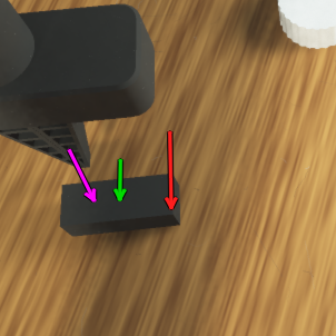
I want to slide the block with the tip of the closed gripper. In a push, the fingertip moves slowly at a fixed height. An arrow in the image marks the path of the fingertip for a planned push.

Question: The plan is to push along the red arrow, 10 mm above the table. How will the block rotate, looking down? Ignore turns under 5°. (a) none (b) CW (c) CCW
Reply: b
